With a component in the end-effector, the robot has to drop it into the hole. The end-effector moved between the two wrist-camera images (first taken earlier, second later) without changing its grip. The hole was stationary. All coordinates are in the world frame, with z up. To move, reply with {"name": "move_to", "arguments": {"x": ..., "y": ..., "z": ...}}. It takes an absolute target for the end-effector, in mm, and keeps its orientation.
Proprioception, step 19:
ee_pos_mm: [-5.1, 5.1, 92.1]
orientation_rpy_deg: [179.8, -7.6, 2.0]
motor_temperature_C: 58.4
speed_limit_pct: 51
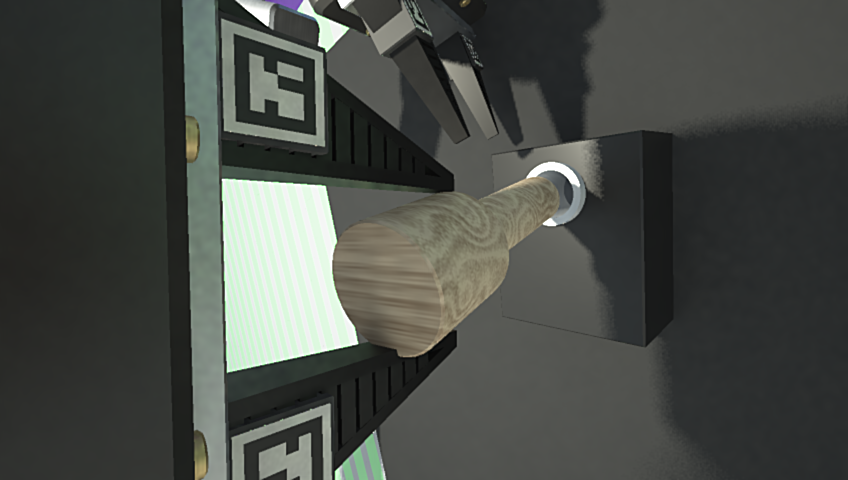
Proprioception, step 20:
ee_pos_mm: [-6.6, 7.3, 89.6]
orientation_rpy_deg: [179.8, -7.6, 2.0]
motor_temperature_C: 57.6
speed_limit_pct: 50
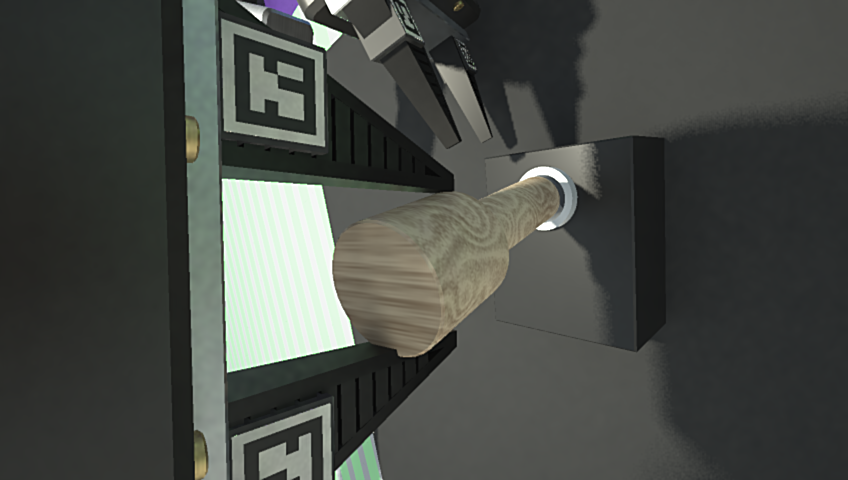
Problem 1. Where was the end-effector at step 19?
[-5.1, 5.1, 92.1]
